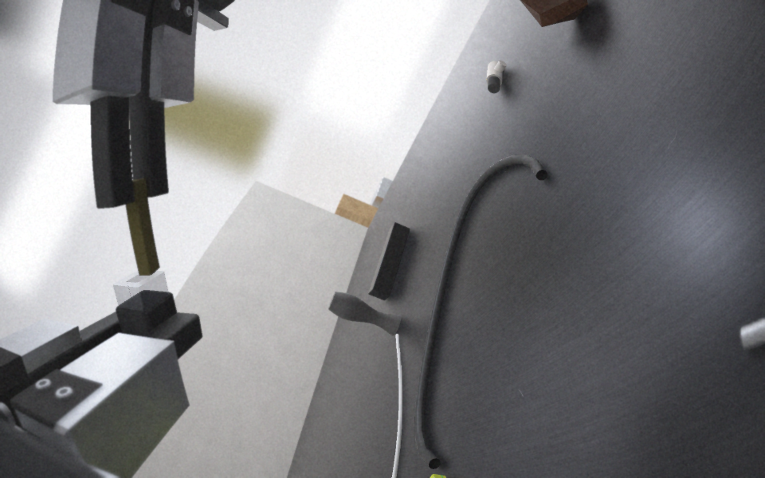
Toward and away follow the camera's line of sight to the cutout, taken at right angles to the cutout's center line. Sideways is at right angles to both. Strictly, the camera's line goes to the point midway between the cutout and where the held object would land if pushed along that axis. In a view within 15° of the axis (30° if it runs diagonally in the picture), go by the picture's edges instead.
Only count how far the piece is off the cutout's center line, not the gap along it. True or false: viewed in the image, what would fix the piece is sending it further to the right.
False
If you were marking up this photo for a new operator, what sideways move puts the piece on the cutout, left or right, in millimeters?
Left, 4.6 mm
